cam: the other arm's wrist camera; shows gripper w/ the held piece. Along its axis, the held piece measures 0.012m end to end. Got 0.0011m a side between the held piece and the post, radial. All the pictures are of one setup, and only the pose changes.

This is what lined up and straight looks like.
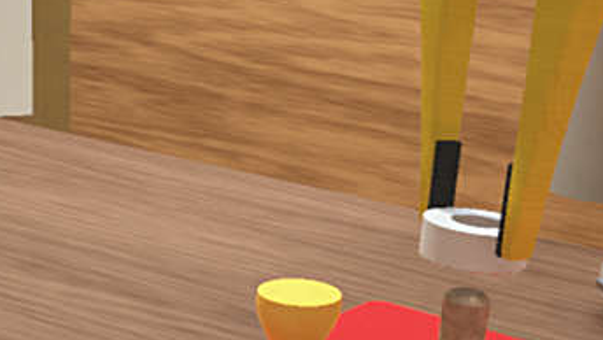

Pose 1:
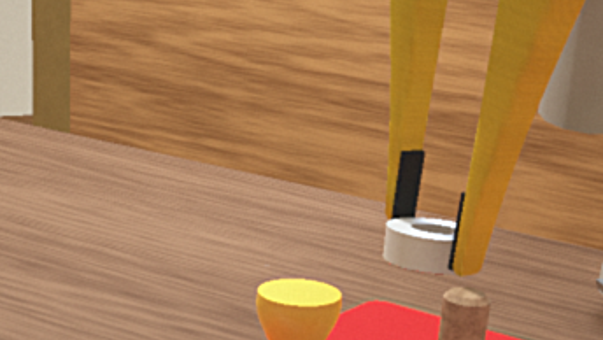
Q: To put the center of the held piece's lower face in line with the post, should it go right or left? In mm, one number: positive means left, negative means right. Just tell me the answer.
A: -13.9
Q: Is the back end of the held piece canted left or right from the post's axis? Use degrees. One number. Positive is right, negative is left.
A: -1
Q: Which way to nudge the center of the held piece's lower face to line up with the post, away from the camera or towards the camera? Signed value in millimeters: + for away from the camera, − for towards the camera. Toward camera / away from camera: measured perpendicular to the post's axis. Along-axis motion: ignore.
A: -29.4
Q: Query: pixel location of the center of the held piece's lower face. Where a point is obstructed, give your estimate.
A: (431, 261)
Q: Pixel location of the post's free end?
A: (468, 292)
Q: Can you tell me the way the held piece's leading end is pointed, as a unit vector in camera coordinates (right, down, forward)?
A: [-0.13, 0.96, 0.23]

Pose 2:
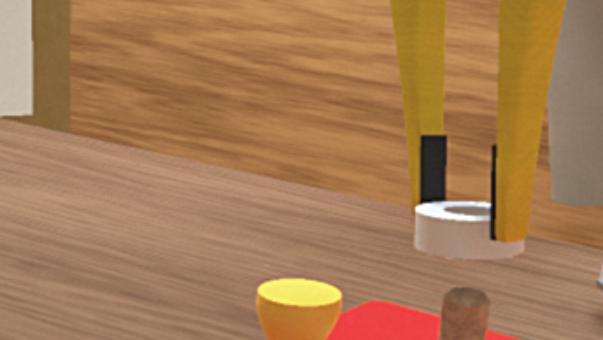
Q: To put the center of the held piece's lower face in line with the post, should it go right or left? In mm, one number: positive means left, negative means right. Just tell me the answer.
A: -1.6
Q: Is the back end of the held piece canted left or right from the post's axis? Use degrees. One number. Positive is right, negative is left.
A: -5
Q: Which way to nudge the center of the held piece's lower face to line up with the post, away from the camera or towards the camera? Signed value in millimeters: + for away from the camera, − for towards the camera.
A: 1.2
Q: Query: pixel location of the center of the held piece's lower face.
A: (469, 247)
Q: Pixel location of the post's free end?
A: (468, 292)
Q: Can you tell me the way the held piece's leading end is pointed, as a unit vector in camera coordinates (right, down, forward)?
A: [-0.05, 0.97, 0.23]

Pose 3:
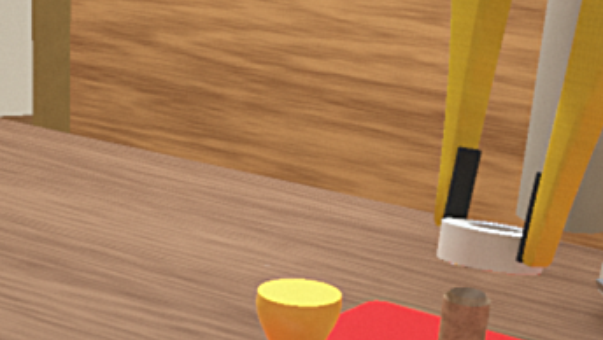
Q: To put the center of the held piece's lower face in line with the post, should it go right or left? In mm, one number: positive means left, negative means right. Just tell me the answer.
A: 5.7
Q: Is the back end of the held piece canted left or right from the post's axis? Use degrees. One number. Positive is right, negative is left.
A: 1
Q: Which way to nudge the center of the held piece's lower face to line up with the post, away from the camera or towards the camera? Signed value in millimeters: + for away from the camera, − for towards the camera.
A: -4.4
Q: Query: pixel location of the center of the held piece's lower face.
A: (489, 264)
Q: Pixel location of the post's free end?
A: (468, 292)
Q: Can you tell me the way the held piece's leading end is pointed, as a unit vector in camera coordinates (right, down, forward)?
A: [-0.16, 0.98, 0.13]
